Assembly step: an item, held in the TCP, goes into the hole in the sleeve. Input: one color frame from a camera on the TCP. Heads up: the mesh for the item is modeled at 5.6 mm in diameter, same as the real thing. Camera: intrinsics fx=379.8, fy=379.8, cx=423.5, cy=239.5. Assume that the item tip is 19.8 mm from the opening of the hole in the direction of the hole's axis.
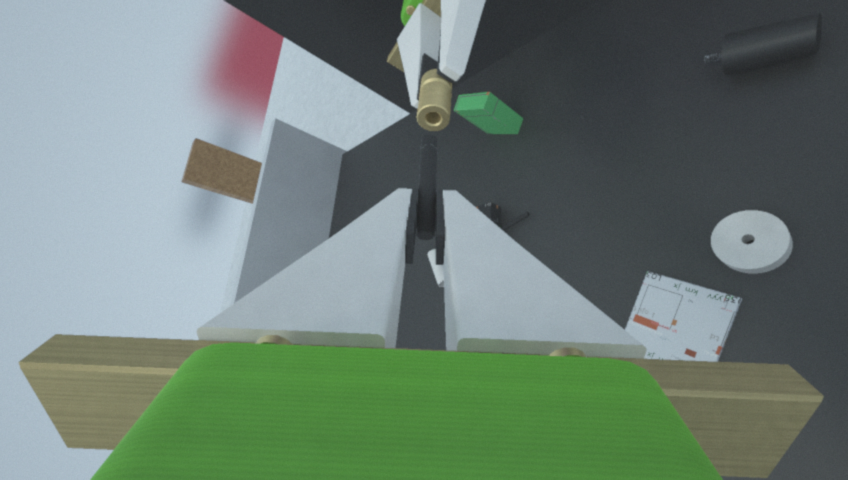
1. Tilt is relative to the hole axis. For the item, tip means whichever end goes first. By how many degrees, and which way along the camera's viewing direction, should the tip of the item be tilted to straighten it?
5.9° away from the camera
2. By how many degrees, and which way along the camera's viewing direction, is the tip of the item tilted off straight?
5.9° toward the camera
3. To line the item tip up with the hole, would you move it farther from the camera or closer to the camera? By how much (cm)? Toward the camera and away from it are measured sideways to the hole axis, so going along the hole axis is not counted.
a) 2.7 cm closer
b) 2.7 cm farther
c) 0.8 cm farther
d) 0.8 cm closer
c
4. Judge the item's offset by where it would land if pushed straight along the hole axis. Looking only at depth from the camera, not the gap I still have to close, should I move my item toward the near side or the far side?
Toward the far side.
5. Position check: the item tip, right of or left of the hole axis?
left
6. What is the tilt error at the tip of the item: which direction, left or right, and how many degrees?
Left, 2.5°
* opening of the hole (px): (433, 118)
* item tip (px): (429, 139)
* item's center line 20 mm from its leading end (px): (427, 188)
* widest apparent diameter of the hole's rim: 15 px
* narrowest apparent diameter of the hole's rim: 12 px
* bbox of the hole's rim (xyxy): [425, 112, 440, 125]
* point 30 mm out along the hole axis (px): (427, 178)
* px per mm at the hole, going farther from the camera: 2.1
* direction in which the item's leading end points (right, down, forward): [0.04, -0.90, 0.44]
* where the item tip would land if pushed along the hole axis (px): (433, 101)
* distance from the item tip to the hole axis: 0.8 cm
